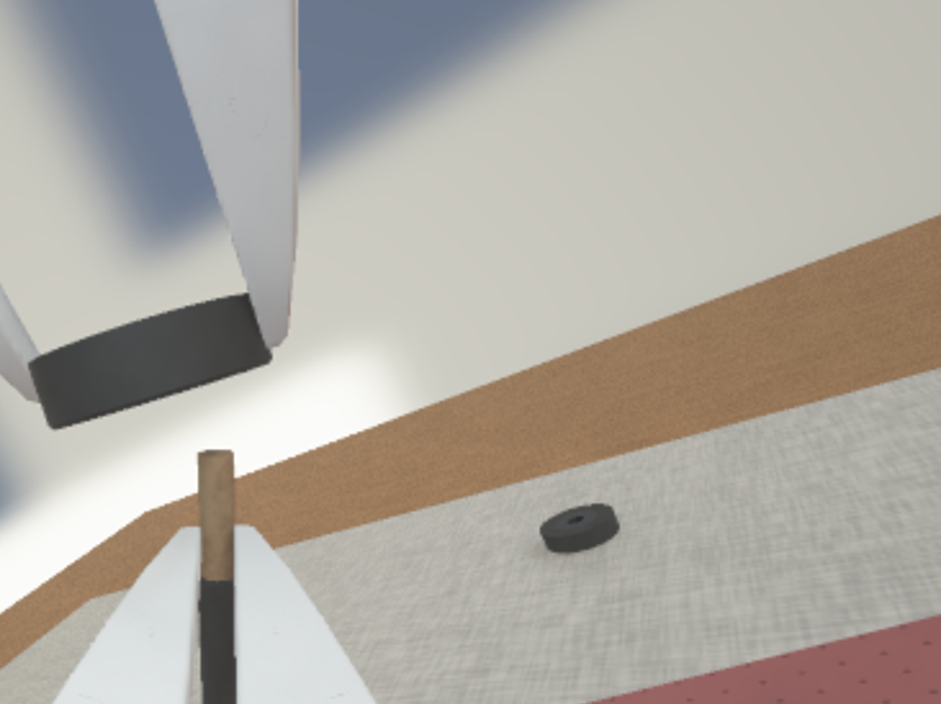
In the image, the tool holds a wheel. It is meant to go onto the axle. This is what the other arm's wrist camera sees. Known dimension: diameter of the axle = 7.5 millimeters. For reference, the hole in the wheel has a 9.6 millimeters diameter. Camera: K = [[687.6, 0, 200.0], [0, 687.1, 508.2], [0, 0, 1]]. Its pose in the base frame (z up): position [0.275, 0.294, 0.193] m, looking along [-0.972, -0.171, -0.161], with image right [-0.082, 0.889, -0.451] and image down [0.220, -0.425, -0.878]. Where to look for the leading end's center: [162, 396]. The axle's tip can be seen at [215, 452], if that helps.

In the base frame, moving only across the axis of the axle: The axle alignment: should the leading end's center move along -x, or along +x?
-x
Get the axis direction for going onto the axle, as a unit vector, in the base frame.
[-0.05, -0.43, -0.90]
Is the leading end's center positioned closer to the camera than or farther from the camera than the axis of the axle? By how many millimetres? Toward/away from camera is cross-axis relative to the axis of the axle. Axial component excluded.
Unclear from this view: probably between 16 mm closer and 4 mm closer. A closer look or another angle would help.
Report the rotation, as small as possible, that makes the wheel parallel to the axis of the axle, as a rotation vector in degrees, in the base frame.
[-15, 3, -1]
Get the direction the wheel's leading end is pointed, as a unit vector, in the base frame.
[0.00, -0.17, -0.99]
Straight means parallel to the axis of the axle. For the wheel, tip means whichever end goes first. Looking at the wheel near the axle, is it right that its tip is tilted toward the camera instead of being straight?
Yes
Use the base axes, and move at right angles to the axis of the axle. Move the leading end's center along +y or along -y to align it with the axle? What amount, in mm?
+y, 8 mm
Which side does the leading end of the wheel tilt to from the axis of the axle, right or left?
right
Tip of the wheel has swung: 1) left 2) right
2
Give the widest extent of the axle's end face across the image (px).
37 px
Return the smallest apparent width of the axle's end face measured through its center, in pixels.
7 px
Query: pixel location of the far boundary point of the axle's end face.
[214, 449]
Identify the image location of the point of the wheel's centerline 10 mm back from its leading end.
[145, 343]
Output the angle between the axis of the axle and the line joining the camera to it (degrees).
79 deg
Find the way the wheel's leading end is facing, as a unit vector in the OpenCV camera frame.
[0.29, 0.94, 0.19]
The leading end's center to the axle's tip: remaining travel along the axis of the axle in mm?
12 mm
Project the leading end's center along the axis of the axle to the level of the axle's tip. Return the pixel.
[165, 461]
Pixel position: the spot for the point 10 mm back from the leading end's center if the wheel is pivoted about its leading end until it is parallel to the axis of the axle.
[159, 340]
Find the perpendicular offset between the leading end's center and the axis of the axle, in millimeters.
12 mm
